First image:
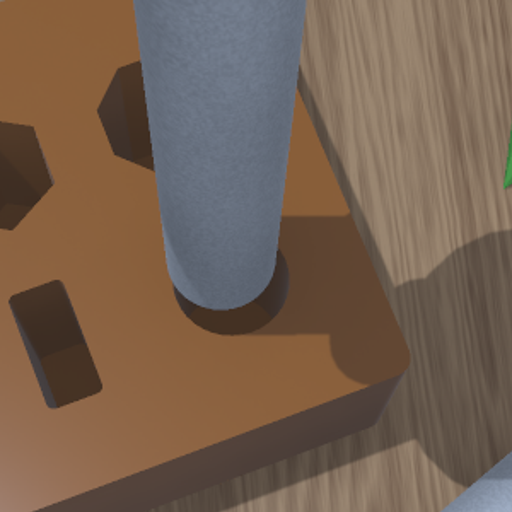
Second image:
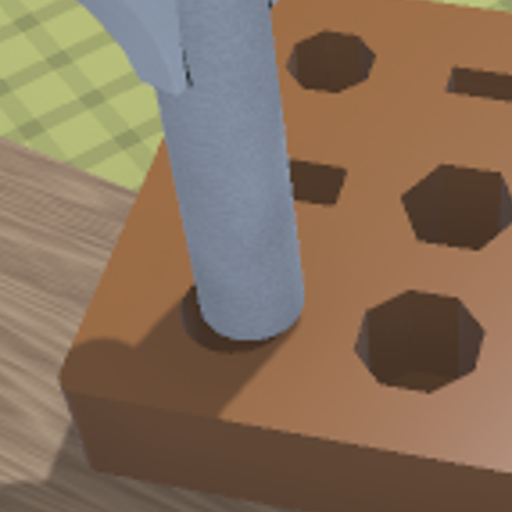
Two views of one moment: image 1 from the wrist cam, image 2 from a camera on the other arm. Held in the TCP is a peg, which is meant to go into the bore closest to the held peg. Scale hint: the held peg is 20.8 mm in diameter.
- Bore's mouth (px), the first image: [231, 279]
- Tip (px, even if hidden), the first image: [221, 262]
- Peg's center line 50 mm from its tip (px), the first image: [220, 41]
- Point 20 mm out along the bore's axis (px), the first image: [232, 215]
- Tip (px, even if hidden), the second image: [253, 304]
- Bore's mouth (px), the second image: [236, 308]
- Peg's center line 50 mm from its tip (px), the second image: [222, 117]
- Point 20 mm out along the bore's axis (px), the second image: [224, 240]
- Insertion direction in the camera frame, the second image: [0.03, 0.53, 0.85]
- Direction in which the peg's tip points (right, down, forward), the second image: [0.03, 0.53, 0.85]
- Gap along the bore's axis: 1 mm
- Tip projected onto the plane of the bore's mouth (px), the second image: [253, 308]
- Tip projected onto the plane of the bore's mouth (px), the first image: [221, 266]
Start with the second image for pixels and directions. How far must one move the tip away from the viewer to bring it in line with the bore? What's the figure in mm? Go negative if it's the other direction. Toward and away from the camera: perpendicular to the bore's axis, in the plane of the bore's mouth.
1
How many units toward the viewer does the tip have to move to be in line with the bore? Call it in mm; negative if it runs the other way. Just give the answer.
-1
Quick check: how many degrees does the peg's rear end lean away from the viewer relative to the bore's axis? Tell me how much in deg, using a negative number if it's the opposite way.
0
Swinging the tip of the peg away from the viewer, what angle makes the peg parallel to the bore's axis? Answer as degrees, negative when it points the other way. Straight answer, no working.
0
